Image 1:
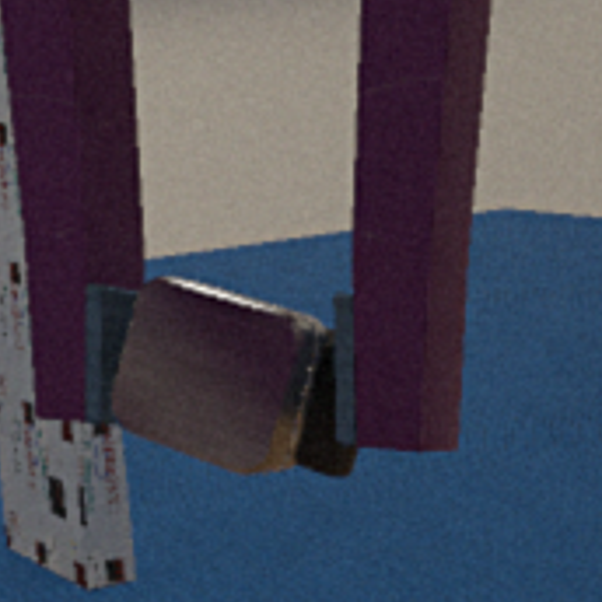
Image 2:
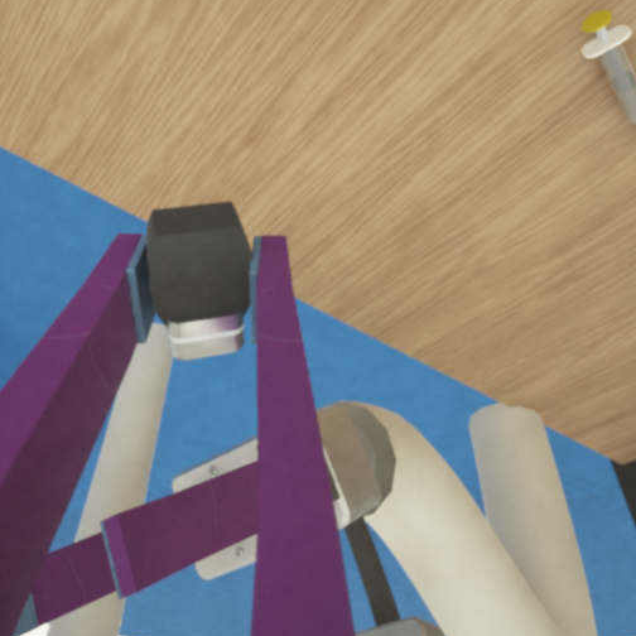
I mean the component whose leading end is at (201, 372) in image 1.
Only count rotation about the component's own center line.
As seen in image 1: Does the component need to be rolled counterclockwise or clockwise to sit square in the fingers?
Counterclockwise
